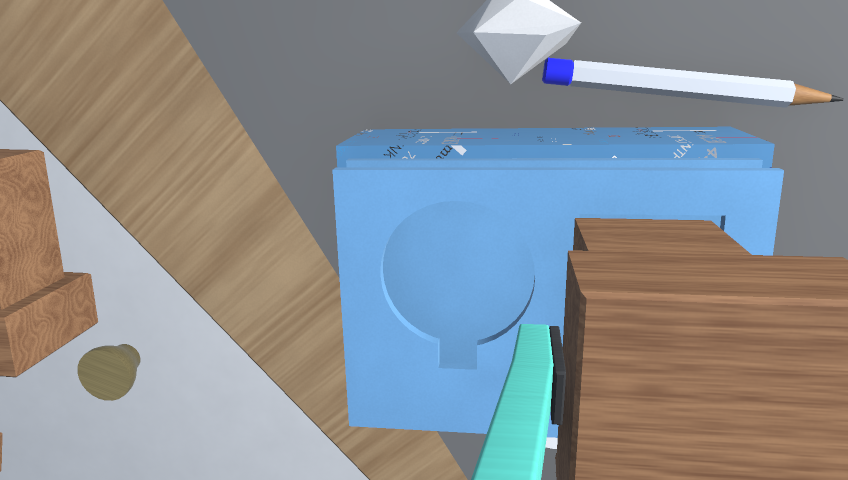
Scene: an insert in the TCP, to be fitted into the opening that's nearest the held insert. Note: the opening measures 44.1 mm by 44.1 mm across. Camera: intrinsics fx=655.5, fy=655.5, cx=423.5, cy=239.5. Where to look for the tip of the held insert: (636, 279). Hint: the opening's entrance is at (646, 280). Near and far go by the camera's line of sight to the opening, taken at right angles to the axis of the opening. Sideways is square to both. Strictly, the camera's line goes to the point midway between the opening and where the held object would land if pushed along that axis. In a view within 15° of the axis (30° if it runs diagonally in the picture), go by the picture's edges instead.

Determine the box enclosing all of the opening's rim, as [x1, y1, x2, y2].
[573, 214, 725, 345]
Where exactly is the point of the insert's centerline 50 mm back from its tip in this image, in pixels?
(675, 349)
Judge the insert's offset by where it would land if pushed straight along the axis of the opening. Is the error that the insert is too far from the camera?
No
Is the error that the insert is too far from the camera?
No
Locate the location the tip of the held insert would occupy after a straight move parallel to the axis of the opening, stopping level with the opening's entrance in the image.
(633, 274)
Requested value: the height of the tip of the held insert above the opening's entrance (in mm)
5.1 mm
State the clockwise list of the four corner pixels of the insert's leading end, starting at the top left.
(578, 220), (705, 223), (692, 337), (571, 332)
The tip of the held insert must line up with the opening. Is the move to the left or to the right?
right
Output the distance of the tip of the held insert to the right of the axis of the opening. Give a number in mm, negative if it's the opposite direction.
-2.7
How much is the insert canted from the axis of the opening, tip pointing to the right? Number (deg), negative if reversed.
-1
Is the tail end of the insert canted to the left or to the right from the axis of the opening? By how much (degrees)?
right, 1 deg
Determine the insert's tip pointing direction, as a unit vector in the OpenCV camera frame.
[0.12, -0.28, 0.95]
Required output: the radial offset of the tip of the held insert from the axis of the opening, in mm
4.8 mm
